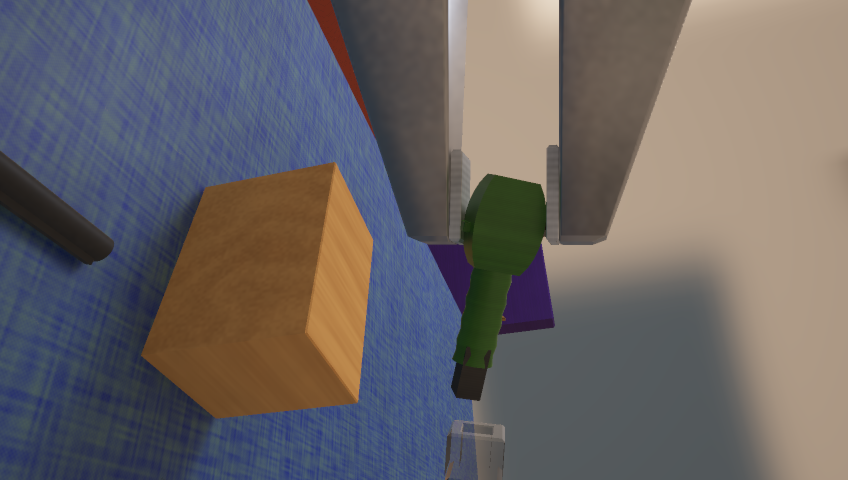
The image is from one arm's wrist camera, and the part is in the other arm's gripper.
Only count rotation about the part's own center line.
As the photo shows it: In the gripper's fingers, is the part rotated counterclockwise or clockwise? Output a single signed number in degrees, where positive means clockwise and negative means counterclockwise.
-25.1
